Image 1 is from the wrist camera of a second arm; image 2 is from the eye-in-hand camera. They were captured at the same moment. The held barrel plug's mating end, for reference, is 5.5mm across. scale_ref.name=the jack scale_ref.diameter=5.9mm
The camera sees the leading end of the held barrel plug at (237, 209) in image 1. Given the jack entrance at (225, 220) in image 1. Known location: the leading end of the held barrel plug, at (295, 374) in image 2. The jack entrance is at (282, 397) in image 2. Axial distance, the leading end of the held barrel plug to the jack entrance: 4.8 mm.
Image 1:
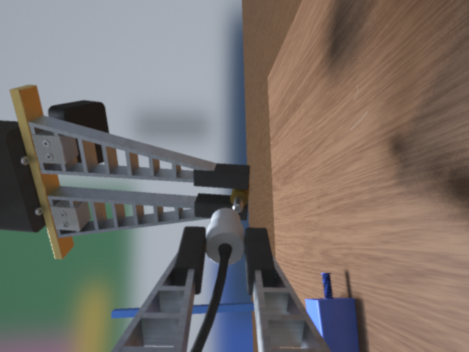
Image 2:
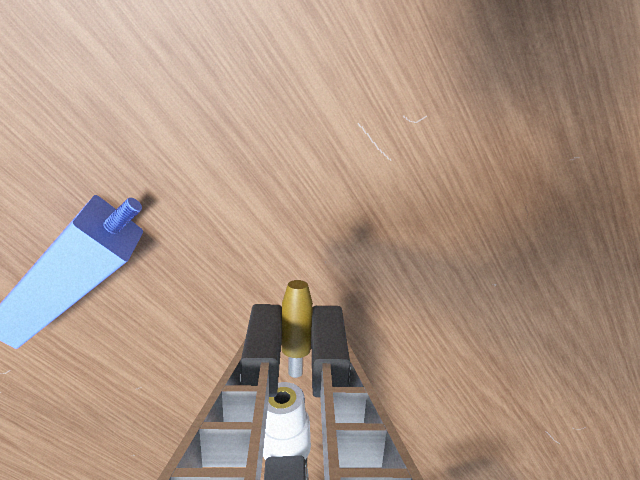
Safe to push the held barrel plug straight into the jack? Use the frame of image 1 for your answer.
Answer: No. Swing the held barrel plug's tail end 6 degrees left and 4 degrees away from the camera, pivoting on its tip. Shift the held barrel plug 6.5 mm left and 4.6 mm away from the camera. Then push it straight in.
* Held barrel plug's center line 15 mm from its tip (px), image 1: (239, 196)
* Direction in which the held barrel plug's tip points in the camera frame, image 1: [-0.09, 0.44, -0.89]
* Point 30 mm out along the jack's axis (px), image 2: (276, 331)
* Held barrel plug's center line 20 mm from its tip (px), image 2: (296, 327)
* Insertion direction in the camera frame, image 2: [0.02, 0.87, 0.49]
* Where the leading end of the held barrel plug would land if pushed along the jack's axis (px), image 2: (296, 383)
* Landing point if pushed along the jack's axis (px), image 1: (237, 213)

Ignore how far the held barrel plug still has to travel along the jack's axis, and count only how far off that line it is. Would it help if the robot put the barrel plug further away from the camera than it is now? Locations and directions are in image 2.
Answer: No

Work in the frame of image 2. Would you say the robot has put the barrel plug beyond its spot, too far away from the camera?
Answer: Yes

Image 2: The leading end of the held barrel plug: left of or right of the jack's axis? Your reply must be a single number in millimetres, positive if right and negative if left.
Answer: 5.4

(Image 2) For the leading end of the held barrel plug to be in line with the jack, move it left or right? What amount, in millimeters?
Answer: 5.4 mm left
